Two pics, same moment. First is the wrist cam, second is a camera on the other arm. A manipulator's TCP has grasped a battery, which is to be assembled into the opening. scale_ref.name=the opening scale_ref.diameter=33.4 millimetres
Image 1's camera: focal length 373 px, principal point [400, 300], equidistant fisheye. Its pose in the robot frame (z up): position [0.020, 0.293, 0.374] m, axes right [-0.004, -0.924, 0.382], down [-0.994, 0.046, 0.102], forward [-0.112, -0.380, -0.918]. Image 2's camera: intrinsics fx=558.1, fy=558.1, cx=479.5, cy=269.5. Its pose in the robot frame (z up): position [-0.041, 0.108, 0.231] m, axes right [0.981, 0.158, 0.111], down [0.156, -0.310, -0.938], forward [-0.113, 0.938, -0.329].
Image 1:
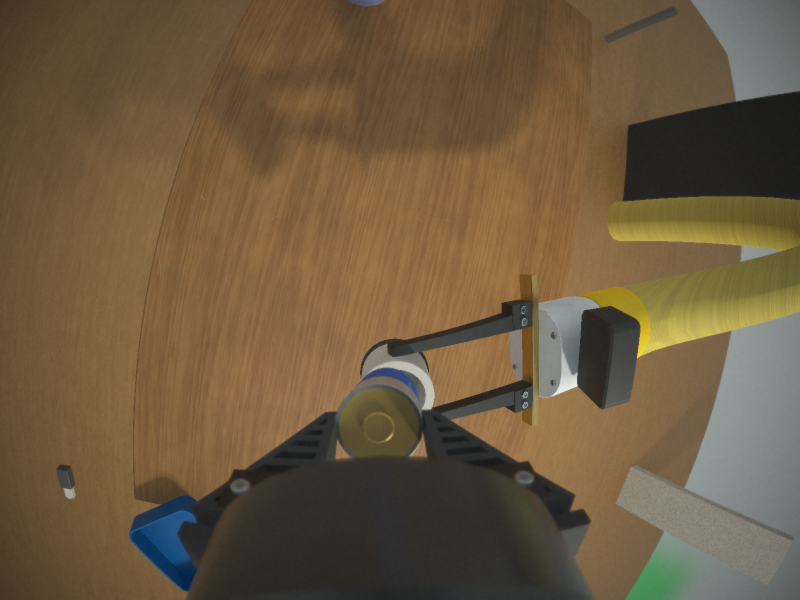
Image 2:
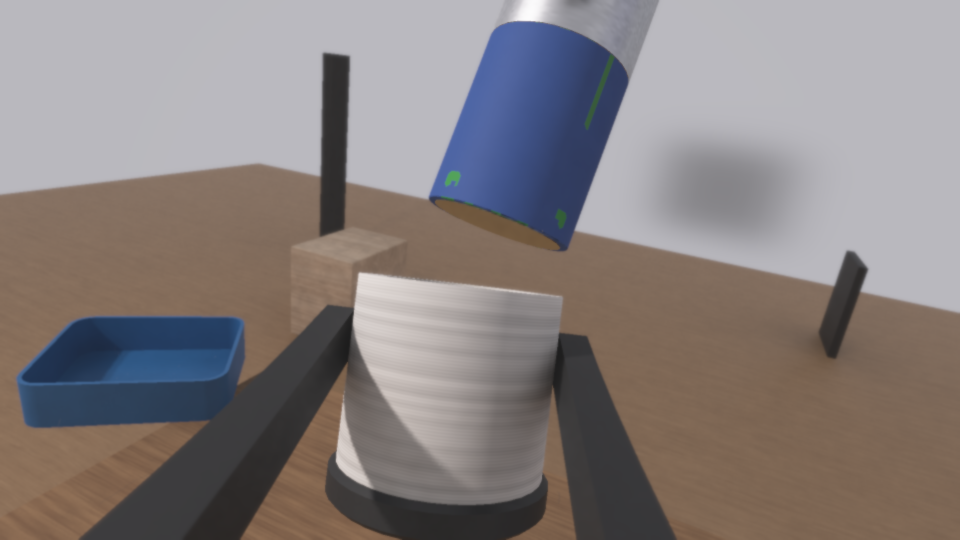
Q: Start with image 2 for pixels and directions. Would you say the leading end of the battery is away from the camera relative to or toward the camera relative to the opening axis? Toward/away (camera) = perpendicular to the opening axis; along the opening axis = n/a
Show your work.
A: Image 2: tip at [496, 226], opening at [461, 284]
Image 1: tip at [387, 398], opening at [396, 397]
Let g be the gap along the axis, d the offset away from image 2's camera, and s the offset to the right in image 2
s ≈ 6.2 mm
In image 2 it looks 13.9 mm out along the axis: 1.0 g + 0.01 d = 13.9
In image 1 it looks -5.1 mm across the axis (right is positive): -1.0 d - 0.04 s = -5.1
Solving: g = 13.9 mm, d = 4.9 mm
Answer: Away

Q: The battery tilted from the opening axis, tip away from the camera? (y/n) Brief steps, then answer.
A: If it were straight, the battery would be seen about 96° from end-on
It's seen about 98° from end-on
Its back end leans 98 - 96 = 2° away from the camera, so its tip points toward the camera
Answer: No

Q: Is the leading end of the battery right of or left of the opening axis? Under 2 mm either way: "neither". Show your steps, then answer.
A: Tip at [496, 226], opening at [461, 284]
Gap along the axis ≈ 13.9 mm
Pushed straight in, it lands at [489, 287]
Its miss has a component of 28.2 px right
Scale that way ≈ 4.57 px/mm
Offset = 28.2 / 4.57 = 6.2 mm
Answer: Right

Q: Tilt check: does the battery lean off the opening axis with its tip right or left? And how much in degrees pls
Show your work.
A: Tip at [496, 226]
50 mm back along its center line: [573, 21]
If it were straight, that would be at [523, 5]
The difference has a component of 52.6 px right
At about 4.41 px/mm, that's 52.6 / 4.41 = 11.9 mm
Its back end leans asin(11.9 / 50) = 14° that way, so its tip points left
Answer: Left, 14°
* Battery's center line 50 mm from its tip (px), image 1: [380, 420]
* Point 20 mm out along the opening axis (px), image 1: [397, 412]
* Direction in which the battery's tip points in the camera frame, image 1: [0.02, 0.08, 1.00]
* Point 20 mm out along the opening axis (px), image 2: [472, 192]
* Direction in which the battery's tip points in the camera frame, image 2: [-0.35, 0.93, -0.05]
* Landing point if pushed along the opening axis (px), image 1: [386, 388]

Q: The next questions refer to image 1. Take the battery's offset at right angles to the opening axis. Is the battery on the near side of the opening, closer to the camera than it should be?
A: Yes

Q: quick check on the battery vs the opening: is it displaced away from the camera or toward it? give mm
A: toward the camera, 5.8 mm
